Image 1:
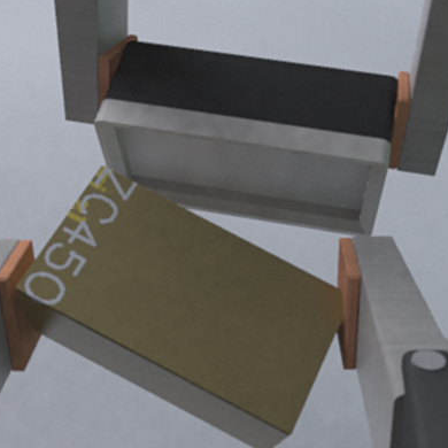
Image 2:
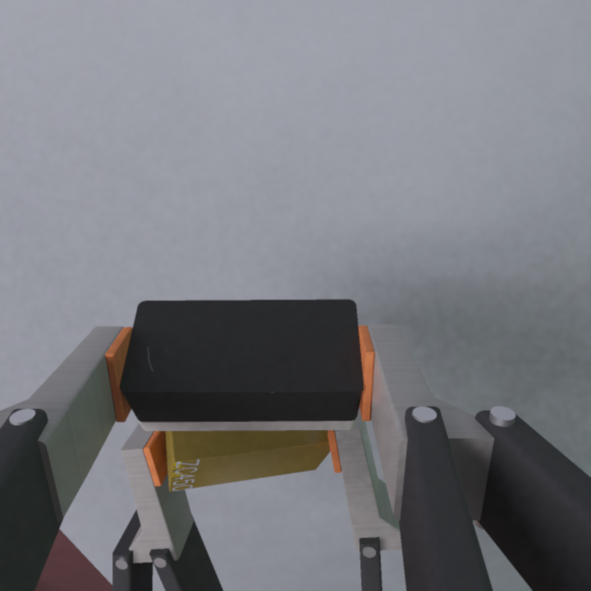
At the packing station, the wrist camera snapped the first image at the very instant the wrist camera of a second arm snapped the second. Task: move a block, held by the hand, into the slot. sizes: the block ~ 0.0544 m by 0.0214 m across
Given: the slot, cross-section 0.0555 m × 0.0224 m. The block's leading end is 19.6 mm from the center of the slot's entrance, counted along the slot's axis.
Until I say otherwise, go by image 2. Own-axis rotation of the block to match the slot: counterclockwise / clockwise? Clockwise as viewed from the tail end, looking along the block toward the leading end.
counterclockwise
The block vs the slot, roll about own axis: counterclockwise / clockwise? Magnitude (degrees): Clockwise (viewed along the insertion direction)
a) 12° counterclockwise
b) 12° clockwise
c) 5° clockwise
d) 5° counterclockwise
b
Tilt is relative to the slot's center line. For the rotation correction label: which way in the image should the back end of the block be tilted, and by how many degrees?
Right, 14°
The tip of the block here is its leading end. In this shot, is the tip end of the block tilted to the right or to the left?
It's tilted to the right.
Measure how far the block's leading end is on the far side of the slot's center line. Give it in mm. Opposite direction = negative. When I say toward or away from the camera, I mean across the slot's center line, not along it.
-2.8
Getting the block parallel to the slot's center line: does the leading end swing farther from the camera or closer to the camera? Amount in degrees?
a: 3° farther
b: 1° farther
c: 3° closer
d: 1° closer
a
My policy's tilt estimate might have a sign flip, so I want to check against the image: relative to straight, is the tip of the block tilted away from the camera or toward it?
The tip is tilted toward the camera.
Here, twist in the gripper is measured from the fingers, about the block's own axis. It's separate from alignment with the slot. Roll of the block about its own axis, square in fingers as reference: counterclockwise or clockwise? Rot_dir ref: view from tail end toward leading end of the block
clockwise
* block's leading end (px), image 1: (218, 251)
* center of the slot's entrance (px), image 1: (239, 182)
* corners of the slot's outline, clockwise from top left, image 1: (110, 131), (370, 171), (357, 228), (127, 191)
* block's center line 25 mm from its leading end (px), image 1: (159, 355)
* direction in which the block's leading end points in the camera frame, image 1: [0.43, -0.78, 0.46]
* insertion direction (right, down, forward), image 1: [0.20, -0.84, 0.51]
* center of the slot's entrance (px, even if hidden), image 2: (250, 385)
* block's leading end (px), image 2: (254, 420)
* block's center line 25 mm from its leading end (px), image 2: (243, 447)
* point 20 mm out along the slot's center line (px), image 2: (255, 413)
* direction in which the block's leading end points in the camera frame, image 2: [0.23, -0.59, -0.77]
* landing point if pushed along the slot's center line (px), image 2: (250, 393)
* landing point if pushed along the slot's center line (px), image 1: (238, 174)
